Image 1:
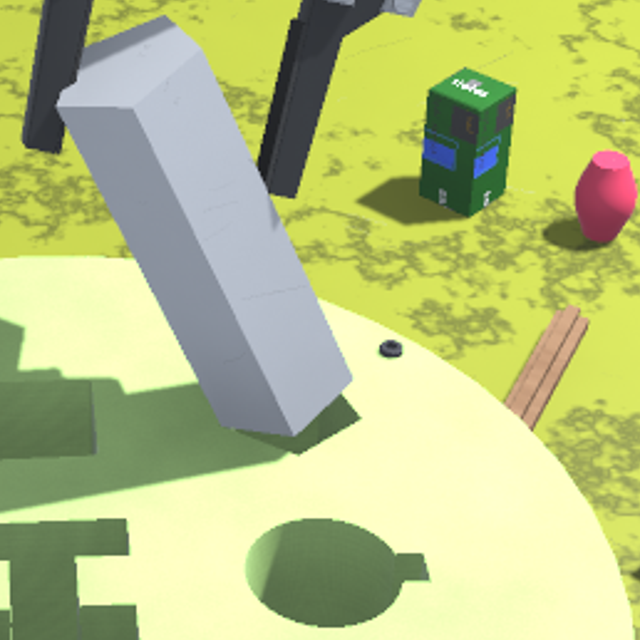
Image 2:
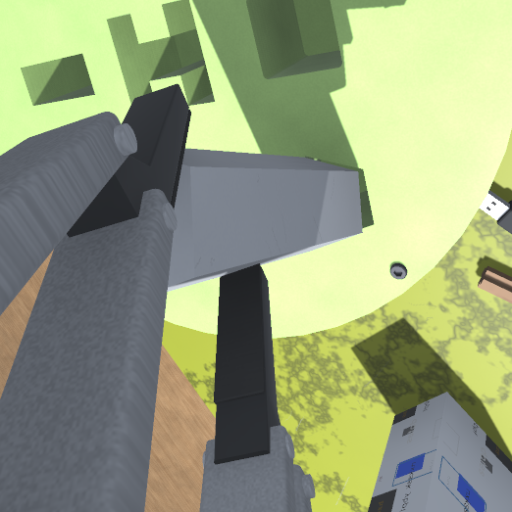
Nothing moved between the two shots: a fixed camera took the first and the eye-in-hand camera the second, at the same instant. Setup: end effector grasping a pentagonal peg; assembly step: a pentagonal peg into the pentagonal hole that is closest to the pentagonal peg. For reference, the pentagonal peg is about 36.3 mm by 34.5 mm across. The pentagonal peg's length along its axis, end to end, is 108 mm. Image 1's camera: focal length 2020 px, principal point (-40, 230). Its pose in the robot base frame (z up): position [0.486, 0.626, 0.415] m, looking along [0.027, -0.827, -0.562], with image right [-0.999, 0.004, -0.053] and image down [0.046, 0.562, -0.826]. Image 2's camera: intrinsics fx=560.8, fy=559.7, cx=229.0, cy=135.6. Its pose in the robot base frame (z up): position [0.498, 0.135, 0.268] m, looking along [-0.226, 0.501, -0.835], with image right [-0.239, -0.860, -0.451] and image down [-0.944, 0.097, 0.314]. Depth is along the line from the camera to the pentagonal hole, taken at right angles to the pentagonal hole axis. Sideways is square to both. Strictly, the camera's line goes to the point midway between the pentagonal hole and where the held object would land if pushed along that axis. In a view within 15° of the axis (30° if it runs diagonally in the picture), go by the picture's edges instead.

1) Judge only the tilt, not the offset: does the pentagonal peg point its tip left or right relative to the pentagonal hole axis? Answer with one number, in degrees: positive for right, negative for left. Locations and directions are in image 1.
22
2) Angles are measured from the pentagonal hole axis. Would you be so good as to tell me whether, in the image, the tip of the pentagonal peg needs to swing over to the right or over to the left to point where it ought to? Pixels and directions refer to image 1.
It needs to swing 22° over to the left.
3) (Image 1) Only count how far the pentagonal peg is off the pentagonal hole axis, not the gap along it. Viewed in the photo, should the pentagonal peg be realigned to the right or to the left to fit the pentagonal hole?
Right
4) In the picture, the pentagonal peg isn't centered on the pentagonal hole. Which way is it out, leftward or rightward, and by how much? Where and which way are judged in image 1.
Leftward, 1.1 mm
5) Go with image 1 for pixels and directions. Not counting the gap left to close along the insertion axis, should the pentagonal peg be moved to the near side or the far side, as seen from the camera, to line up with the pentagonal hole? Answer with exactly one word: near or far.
far
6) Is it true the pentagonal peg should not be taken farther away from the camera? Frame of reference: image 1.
No
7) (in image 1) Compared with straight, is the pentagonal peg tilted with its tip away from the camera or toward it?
It's tilted with its tip away from the camera.
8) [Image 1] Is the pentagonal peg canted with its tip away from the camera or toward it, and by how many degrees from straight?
Tip away from the camera, 5°
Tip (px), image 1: (284, 388)
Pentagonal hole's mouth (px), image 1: (287, 407)
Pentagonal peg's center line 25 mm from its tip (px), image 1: (250, 319)
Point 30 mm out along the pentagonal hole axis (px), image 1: (292, 315)
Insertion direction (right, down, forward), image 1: [0.05, 0.83, 0.56]
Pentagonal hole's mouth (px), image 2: (329, 198)
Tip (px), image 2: (321, 203)
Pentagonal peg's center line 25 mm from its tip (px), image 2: (293, 206)
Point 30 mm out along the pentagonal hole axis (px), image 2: (303, 234)
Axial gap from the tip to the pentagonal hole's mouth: 0.0071 m
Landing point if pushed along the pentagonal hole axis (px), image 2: (326, 195)
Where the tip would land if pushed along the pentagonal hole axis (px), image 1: (283, 409)
